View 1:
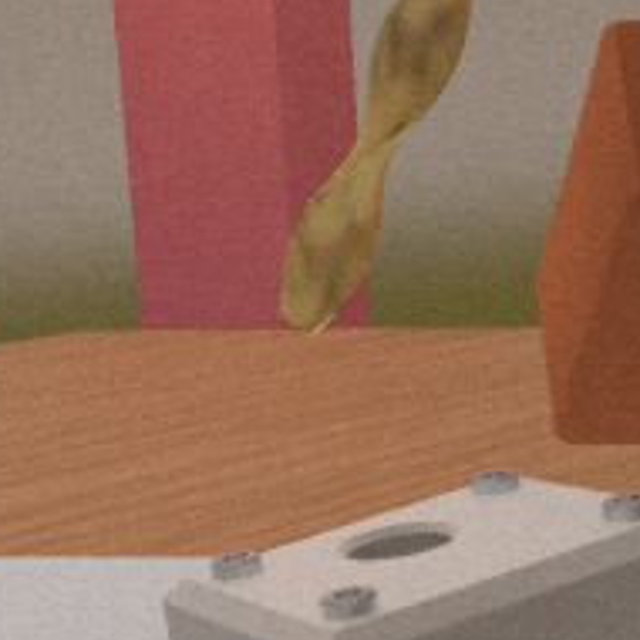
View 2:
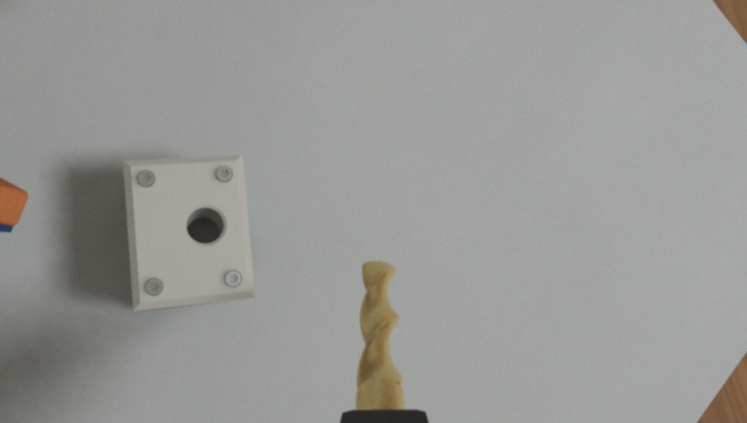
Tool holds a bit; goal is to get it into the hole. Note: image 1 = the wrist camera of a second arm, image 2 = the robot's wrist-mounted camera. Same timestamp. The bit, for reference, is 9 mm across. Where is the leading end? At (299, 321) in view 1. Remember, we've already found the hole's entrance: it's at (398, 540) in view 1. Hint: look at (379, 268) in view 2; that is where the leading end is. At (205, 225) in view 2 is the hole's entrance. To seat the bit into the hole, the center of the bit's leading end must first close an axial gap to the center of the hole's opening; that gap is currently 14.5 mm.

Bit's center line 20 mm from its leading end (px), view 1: (374, 148)
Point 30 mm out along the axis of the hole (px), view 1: (339, 200)
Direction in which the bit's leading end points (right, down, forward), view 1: [-0.38, 0.87, 0.32]
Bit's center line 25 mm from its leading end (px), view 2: (379, 320)
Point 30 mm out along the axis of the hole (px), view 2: (209, 210)
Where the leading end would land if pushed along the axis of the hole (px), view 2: (364, 270)
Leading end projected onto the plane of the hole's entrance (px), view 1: (322, 448)
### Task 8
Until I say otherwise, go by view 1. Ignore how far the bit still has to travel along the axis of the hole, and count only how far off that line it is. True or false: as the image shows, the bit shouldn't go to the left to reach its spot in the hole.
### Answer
True
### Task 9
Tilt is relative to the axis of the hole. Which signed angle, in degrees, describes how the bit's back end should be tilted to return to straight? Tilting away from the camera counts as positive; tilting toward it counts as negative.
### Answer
+3°
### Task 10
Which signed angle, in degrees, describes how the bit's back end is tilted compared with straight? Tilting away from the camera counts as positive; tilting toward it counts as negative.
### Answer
-3°
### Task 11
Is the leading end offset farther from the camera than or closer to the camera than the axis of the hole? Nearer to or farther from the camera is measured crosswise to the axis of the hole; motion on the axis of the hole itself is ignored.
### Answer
Farther
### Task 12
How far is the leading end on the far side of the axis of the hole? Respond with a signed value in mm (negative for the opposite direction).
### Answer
44.5
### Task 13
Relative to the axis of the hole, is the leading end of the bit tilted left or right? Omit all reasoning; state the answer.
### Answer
Left
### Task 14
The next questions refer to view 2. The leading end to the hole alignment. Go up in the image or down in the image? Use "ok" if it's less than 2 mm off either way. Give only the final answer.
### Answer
Up
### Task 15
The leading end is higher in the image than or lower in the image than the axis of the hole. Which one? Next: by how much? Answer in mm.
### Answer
11.4 mm lower
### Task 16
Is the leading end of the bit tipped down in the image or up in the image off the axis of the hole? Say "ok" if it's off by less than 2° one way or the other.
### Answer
Up
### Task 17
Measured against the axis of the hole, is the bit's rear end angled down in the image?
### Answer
Yes
